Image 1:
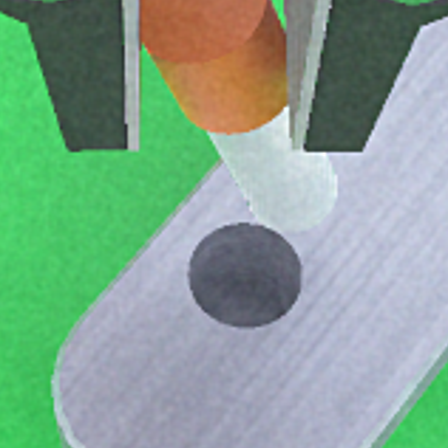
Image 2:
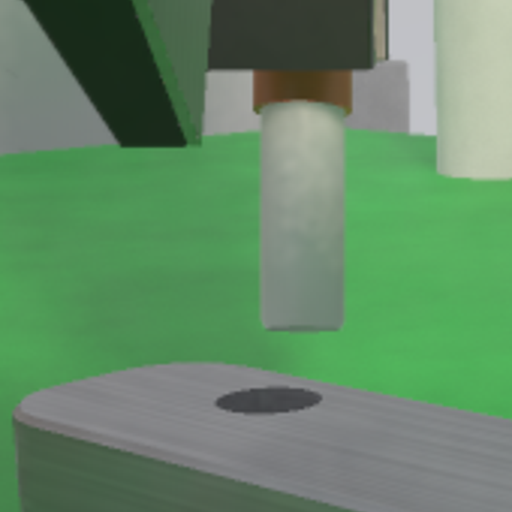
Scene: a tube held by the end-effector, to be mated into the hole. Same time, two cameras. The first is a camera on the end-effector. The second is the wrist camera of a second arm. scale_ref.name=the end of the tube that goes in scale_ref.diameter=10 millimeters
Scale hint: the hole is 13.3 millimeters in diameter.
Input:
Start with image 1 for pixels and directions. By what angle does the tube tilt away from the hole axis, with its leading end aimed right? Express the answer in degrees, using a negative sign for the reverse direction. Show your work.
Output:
Leading end at (295, 195)
30 mm back along its center line: (227, 60)
If it were straight, that would be at (321, 54)
The difference has a component of 92.4 px left
At about 10.79 px/mm, that's 92.4 / 10.79 = 8.6 mm
Its top leans asin(8.6 / 30) = 17° that way, so its leading end points right
Final answer: 17

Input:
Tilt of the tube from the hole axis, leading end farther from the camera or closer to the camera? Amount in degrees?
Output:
3 deg farther

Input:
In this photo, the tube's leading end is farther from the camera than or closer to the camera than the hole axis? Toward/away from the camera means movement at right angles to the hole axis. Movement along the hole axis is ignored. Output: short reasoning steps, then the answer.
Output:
Image 1: leading end at (295, 195), hole at (245, 274)
Image 2: leading end at (303, 329), hole at (268, 400)
Let g be the gap along the axis, d the offset away from image 1's camera, and s the offset to the right in image 1
s ≈ 4.0 mm
In image 1 it looks 9.5 mm out along the axis: 0.4 g + 0.92 d - 0.03 s = 9.5
In image 2 it looks 8.3 mm out along the axis: 0.97 g - 0.08 d - 0.23 s = 8.3
Solving: g = 10.0 mm, d = 6.1 mm
Final answer: farther

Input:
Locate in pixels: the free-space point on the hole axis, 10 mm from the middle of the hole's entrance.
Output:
(250, 239)

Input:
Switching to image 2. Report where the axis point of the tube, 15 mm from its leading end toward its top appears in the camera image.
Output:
(303, 204)

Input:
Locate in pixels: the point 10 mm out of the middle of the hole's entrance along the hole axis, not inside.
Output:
(265, 321)

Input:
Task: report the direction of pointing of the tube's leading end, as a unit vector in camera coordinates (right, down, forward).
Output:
[0.01, 1.00, -0.05]

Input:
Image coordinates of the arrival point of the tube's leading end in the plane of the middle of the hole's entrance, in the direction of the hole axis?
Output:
(306, 410)

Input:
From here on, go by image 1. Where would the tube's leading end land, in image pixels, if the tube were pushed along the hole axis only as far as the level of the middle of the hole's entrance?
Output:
(287, 233)

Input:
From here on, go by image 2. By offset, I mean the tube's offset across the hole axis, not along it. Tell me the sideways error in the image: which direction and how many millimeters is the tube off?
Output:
Right, 4.5 mm

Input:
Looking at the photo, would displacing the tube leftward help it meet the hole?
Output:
Yes
